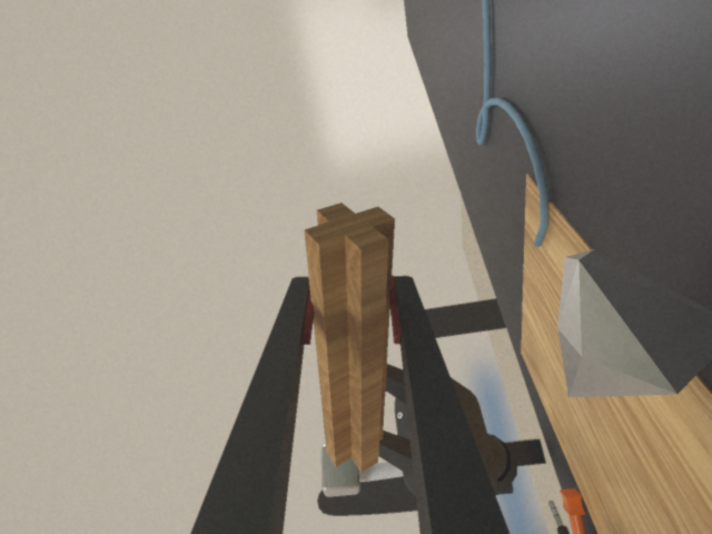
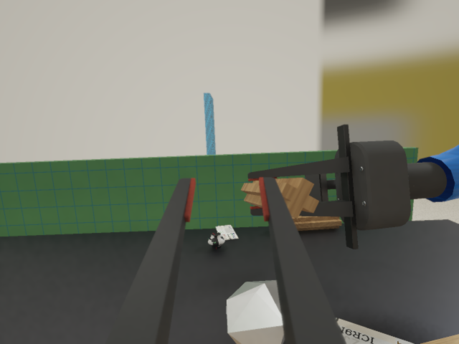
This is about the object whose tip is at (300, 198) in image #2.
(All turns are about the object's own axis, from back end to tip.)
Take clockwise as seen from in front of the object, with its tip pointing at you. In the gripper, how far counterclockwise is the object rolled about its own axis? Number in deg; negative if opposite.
-32
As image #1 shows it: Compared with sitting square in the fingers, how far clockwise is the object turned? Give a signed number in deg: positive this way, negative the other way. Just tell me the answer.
-32
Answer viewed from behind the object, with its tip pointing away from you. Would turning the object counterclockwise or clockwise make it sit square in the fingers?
Clockwise
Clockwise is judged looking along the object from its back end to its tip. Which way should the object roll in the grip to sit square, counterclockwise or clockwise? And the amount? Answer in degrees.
32° clockwise
